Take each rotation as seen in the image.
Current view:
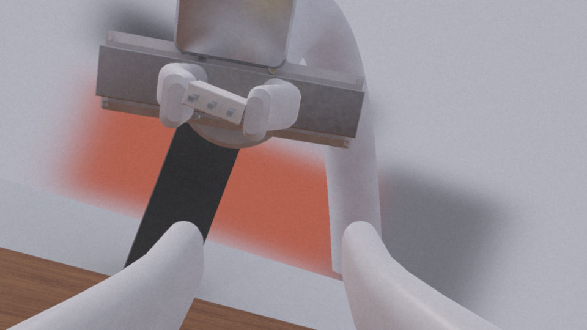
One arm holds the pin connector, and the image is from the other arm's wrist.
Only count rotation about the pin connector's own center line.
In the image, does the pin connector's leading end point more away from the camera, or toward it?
Toward
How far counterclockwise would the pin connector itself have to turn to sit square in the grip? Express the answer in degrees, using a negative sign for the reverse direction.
+12
